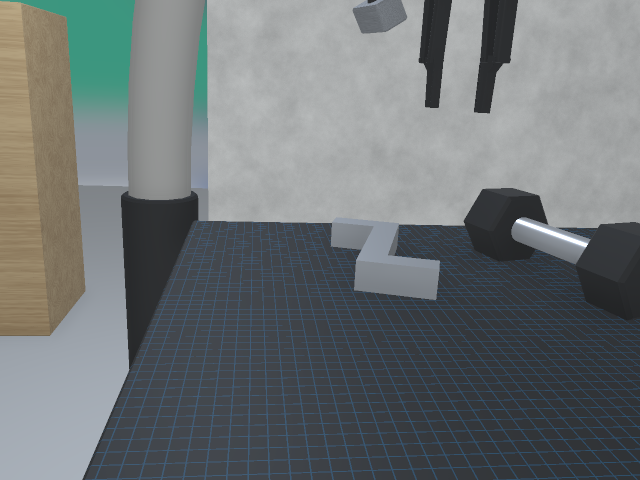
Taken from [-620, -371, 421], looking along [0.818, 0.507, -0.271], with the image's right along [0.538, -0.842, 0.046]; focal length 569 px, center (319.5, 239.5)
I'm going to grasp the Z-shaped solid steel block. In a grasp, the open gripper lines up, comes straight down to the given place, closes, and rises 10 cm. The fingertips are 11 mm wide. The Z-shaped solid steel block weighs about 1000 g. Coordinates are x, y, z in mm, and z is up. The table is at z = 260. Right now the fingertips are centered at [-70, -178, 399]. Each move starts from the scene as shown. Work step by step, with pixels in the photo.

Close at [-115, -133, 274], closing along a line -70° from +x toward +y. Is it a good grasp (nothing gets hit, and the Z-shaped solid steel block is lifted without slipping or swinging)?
Open fingertips: [350, 231] and [416, 238]
Their height above the table: 14 mm
Way in: a finger hits the Z-shaped solid steel block at [351, 220].
Answer: No.

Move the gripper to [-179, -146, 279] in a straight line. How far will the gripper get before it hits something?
Path of the gripper's tip: [455, 110] to [364, 245]
Height above the table: 139 mm to 19 mm
After 157 mm, a finger hits the Z-shaped solid steel block at [383, 249].
Answer: About 157 mm

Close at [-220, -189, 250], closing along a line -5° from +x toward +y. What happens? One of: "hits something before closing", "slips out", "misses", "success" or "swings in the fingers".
Open fingertips: [362, 312] and [405, 290]
Their height above the table: -10 mm
Way in: a finger hits the table at [411, 281].
Answer: hits something before closing

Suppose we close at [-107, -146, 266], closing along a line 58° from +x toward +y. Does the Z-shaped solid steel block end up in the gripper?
Open fingertips: [380, 234] and [416, 251]
Their height above the table: 6 mm
Way in: clear.
The fingers overlap it by 19 mm from their tips.
They meet a corner or a slope.
That's too steep for friction to hold.
Answer: No

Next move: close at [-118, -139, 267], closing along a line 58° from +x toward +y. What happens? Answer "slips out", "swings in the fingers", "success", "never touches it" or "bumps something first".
Open fingertips: [370, 234] and [405, 252]
Their height above the table: 7 mm
Way in: clear.
The fingers overlap it by 18 mm from their tips.
They meet a corner or a slope.
That's too steep for friction to hold.
Answer: slips out

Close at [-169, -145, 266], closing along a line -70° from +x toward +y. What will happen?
Open fingertips: [333, 253] and [404, 260]
Their height above the table: 6 mm
Way in: clear.
The fingers overlap it by 19 mm from their tips.
Width at the pads: 22 mm
Once gripped, the pads press on it head-on.
Weight: about 1000 g
Center of mass: [379, 252], 6 mm horizontally from the middle of where it's gripped
The pads can hold that.
Answer: It's held firmly, and lifts cleanly.

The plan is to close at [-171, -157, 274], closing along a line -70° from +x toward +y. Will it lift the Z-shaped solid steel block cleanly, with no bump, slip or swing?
Open fingertips: [343, 248] and [416, 255]
Their height above the table: 14 mm
Way in: clear.
The fingers overlap it by 12 mm from their tips.
Width at the pads: 22 mm
Once gripped, the pads press on it head-on.
Weight: about 1000 g
Center of mass: [379, 252], 0 mm horizontally from the middle of where it's gripped
The pads can hold that.
Answer: Yes

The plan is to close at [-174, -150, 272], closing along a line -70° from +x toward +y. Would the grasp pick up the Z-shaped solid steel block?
Open fingertips: [336, 248] and [408, 256]
Their height above the table: 12 mm
Way in: clear.
The fingers overlap it by 13 mm from their tips.
Width at the pads: 22 mm
Once gripped, the pads press on it head-on.
Weight: about 1000 g
Center of mass: [379, 252], 1 mm horizontally from the middle of where it's gripped
The pads can hold that.
Answer: Yes
